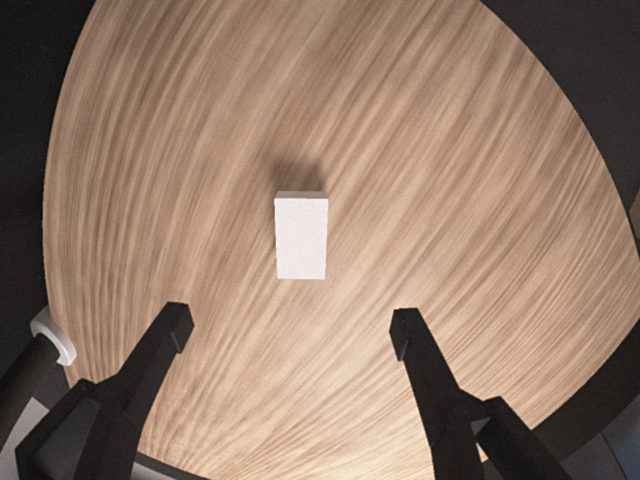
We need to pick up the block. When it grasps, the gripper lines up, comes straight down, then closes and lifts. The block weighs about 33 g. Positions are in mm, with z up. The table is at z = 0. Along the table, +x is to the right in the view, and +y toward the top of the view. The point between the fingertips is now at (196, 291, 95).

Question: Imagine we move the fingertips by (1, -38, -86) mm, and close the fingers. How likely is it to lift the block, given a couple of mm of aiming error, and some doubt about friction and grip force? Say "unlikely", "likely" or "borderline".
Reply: unlikely

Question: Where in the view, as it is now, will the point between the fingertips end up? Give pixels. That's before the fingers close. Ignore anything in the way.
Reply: (301, 283)

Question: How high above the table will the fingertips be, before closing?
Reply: 9 mm

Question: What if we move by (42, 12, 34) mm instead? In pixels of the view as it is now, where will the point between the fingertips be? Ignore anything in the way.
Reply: (411, 357)

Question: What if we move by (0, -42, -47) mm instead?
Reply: (297, 321)

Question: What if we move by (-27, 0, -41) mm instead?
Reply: (246, 272)

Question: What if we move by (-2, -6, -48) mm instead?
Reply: (291, 274)

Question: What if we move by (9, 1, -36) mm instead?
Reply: (311, 275)

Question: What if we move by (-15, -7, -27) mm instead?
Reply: (265, 297)

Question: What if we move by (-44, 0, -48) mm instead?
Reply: (222, 265)
